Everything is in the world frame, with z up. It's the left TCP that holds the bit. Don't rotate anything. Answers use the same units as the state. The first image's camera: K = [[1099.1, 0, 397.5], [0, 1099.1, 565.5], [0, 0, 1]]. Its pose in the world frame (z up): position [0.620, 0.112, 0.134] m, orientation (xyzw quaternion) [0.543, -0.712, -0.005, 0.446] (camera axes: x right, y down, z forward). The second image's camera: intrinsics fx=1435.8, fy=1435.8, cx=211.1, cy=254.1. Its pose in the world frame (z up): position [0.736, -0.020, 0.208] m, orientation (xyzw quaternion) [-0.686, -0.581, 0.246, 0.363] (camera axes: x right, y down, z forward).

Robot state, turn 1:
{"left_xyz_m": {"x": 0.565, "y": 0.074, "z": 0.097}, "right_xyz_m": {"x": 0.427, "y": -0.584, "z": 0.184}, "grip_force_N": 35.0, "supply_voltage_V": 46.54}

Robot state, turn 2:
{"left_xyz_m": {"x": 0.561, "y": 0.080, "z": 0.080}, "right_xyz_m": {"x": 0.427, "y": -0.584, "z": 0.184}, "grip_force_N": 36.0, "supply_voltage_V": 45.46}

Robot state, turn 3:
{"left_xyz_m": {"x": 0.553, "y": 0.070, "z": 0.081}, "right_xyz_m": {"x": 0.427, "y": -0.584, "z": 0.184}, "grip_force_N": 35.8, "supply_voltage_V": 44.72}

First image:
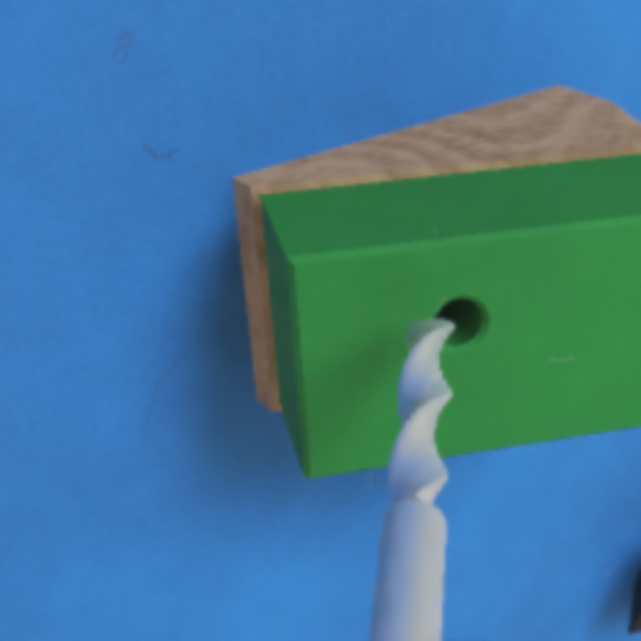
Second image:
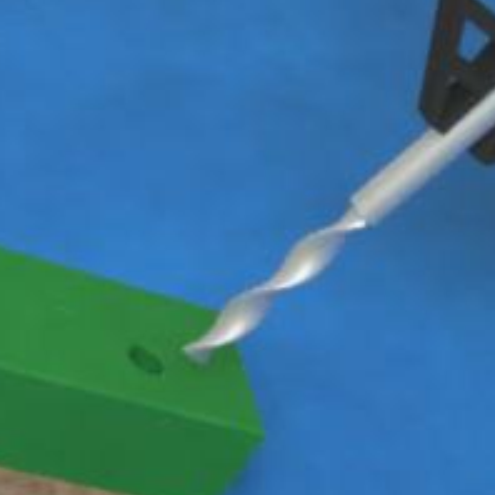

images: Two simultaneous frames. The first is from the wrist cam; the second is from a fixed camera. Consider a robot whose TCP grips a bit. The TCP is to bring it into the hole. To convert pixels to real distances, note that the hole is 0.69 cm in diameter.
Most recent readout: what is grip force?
35.8 N
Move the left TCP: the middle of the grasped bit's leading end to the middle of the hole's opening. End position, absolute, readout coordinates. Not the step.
{"x": 0.550, "y": 0.062, "z": 0.078}
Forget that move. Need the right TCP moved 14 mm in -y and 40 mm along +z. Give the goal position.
{"x": 0.427, "y": -0.598, "z": 0.224}
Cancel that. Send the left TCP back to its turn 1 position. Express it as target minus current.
{"x": 0.012, "y": 0.004, "z": 0.016}
